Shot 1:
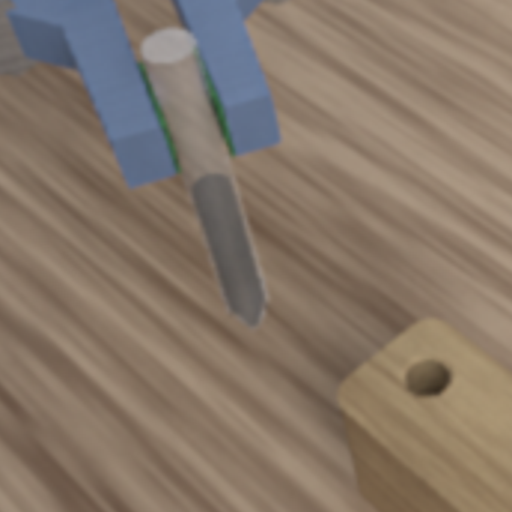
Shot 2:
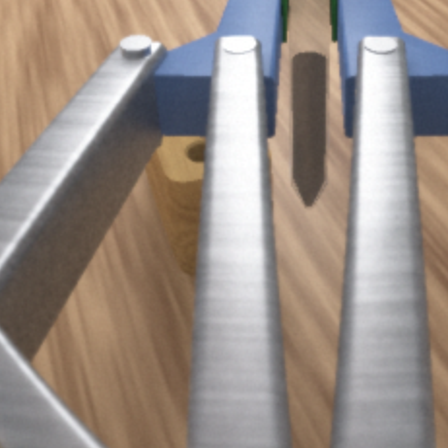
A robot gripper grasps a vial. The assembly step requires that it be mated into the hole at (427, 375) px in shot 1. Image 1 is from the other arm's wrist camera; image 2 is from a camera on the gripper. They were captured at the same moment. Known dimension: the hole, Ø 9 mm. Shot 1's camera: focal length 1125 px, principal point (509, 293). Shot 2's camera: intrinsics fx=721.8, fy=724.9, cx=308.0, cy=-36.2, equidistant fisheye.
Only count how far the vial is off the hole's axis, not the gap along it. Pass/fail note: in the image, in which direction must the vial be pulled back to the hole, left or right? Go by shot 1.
Right
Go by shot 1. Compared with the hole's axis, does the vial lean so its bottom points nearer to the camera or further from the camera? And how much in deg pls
Nearer, 0.1°
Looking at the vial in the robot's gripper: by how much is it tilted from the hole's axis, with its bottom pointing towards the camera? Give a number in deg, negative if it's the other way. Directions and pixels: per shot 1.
0.1
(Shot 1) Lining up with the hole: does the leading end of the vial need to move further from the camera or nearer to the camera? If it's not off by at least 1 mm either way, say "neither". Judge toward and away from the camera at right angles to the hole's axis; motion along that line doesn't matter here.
Nearer
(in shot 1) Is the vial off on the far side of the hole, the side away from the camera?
Yes
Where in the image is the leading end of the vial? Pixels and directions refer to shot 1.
(254, 326)
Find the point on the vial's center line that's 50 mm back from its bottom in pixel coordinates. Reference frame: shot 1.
(197, 140)
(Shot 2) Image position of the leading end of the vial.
(308, 206)
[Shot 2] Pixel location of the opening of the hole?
(203, 151)
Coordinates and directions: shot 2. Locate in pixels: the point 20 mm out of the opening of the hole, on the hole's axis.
(198, 86)
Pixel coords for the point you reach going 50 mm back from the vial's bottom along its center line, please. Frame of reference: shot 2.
(309, 11)
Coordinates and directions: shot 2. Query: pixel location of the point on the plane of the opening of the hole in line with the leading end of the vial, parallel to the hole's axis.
(308, 213)
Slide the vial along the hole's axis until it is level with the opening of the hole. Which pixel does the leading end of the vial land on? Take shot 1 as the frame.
(256, 333)
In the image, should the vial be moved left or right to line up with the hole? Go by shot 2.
Left
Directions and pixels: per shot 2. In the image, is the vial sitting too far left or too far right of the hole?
Right
